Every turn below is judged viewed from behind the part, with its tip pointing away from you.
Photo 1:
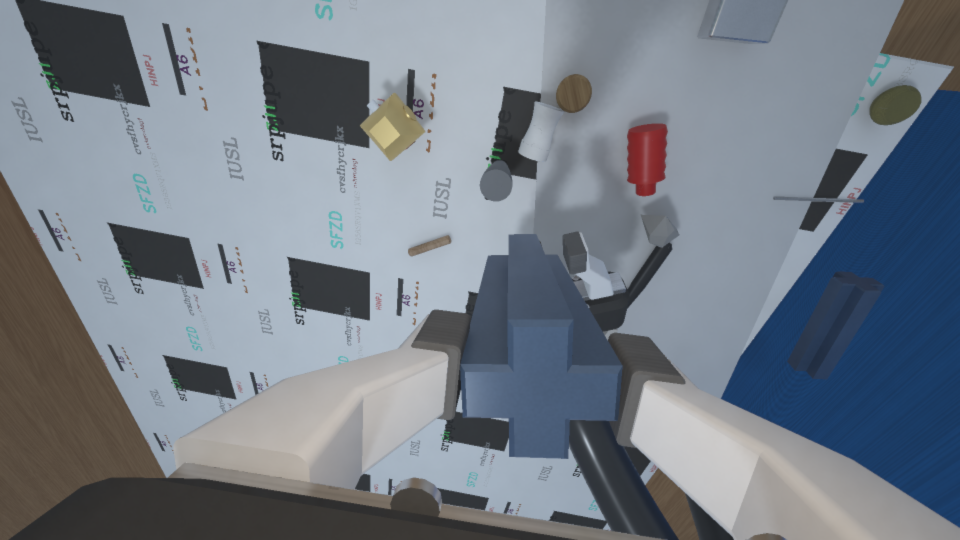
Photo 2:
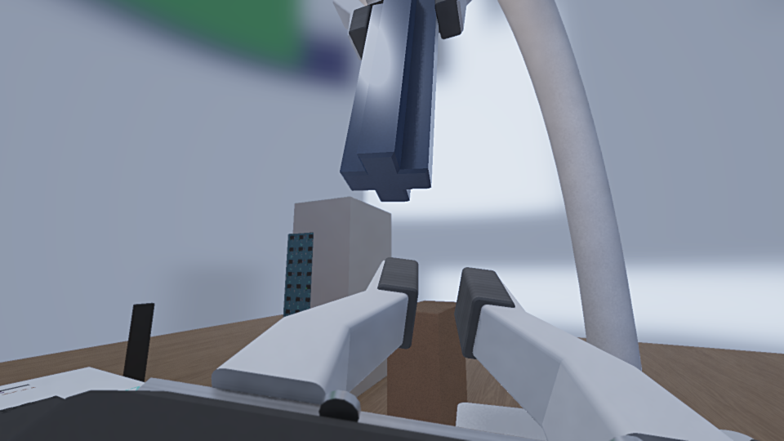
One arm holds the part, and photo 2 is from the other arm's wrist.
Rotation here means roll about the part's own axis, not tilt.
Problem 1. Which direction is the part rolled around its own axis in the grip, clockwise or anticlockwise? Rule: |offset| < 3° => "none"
anticlockwise
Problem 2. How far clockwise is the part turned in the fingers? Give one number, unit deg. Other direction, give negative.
-8
